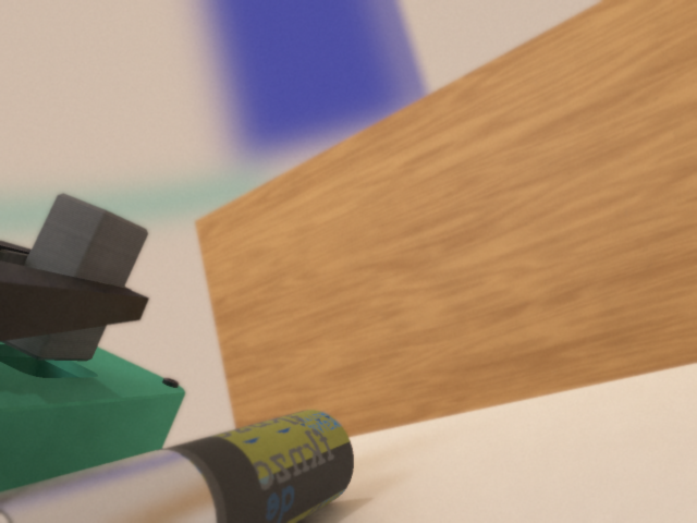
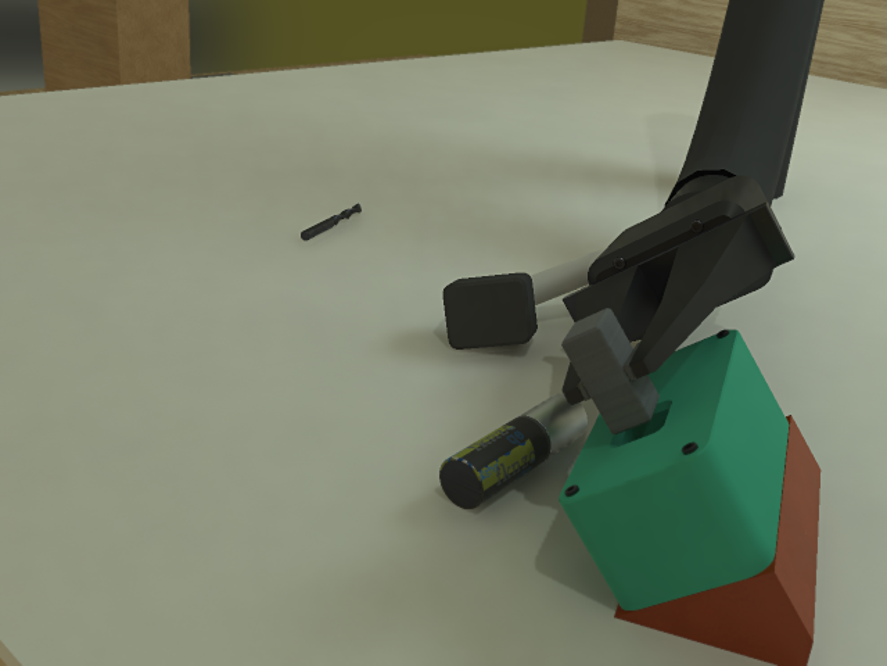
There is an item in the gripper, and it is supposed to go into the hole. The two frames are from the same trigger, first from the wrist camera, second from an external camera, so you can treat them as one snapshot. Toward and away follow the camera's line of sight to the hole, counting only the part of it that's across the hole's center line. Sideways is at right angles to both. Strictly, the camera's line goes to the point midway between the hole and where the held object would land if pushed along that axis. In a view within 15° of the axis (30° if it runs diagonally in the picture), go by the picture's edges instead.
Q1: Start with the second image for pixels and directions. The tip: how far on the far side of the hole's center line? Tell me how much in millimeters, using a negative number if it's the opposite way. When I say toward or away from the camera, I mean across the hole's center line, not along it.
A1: 0.1

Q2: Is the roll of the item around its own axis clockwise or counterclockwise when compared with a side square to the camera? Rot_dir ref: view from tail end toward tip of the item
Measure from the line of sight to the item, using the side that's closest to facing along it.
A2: clockwise

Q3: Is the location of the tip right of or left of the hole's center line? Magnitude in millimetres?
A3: 0.0 mm
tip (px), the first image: [42, 350]
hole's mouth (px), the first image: [38, 360]
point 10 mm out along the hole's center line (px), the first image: [58, 317]
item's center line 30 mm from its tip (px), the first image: [101, 223]
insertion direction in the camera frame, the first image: [-0.38, 0.92, -0.11]
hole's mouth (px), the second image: [640, 423]
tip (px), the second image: [637, 417]
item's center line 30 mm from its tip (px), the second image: [589, 332]
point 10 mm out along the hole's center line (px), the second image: [625, 395]
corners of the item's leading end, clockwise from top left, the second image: [625, 412], [658, 399], [649, 421], [615, 434]
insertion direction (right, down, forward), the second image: [0.50, 0.85, 0.14]
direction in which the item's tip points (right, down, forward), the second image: [0.50, 0.85, 0.14]
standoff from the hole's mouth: 2.4 mm
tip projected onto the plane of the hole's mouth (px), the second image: [641, 423]
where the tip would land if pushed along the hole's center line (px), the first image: [37, 360]
